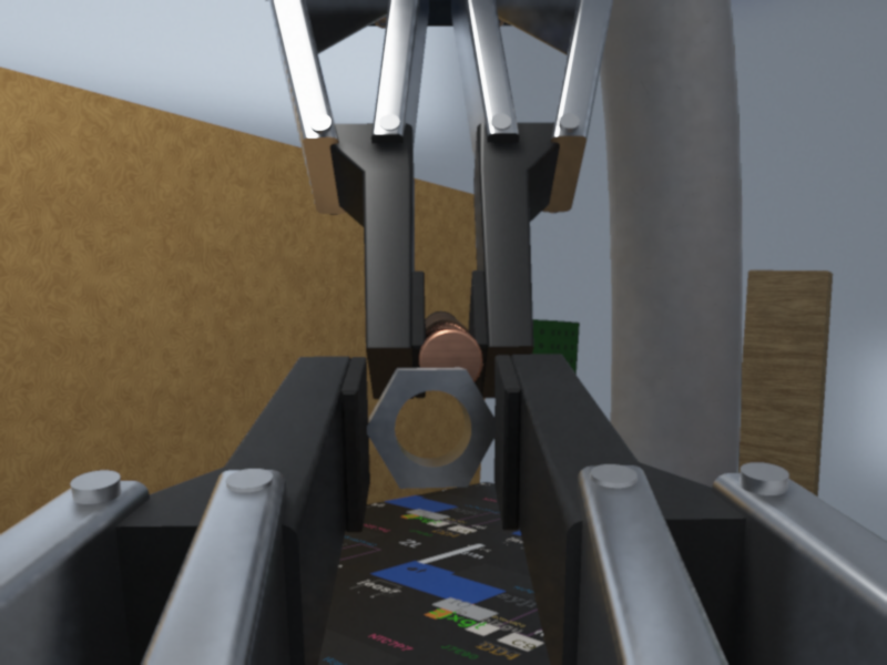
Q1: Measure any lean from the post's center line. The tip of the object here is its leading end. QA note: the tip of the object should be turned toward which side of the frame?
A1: Right
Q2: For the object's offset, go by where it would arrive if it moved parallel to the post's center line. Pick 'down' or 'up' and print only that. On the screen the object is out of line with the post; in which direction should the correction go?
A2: up
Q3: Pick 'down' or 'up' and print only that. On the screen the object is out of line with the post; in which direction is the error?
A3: down
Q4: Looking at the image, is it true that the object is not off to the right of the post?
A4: Yes
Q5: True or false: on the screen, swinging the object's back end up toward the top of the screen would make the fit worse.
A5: True
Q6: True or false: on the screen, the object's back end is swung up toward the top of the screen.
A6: True
